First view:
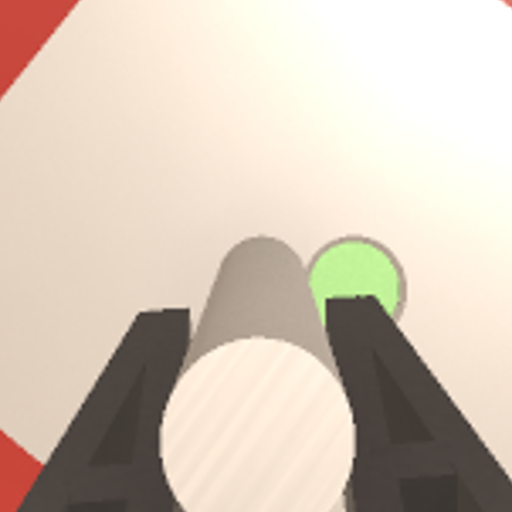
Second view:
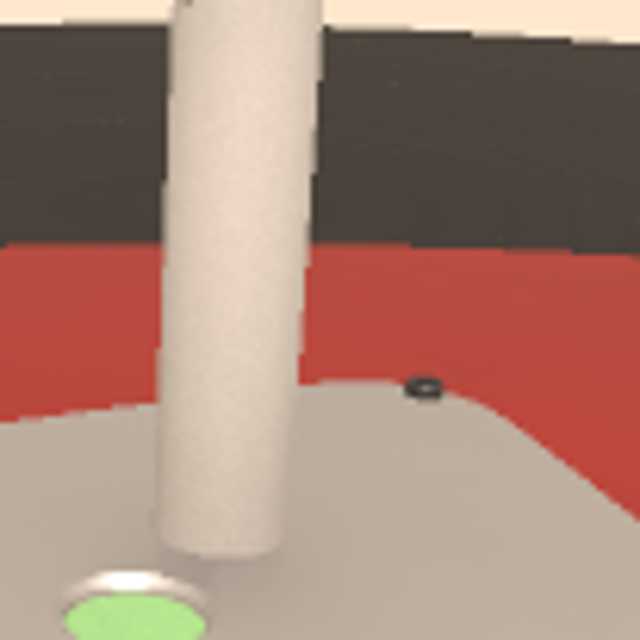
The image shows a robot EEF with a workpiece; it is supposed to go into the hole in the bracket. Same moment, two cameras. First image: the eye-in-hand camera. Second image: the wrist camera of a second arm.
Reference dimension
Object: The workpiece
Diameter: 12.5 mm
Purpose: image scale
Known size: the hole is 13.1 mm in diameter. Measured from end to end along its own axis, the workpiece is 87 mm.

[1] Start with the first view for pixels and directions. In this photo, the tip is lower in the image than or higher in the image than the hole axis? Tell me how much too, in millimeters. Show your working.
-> Tip at (261, 282), hole at (354, 290)
Gap along the axis ≈ 3.5 mm
Pushed straight in, it lands at (262, 279)
Its miss has a component of 10.5 px toward the top of the picture
Scale that way ≈ 7.29 px/mm
Offset = 10.5 / 7.29 = 1.4 mm
So: Higher, 1.4 mm
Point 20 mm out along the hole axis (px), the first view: (366, 309)
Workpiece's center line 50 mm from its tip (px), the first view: (260, 342)
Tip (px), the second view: (219, 527)
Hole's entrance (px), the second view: (135, 610)
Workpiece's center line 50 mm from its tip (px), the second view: (247, 14)
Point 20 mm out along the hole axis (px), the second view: (142, 409)
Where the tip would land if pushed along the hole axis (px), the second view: (217, 560)
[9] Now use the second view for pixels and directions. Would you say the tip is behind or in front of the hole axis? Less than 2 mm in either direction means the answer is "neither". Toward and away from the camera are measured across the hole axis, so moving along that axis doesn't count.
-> Behind
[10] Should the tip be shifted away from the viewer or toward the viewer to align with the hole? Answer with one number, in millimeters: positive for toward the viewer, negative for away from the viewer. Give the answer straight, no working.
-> 11.0
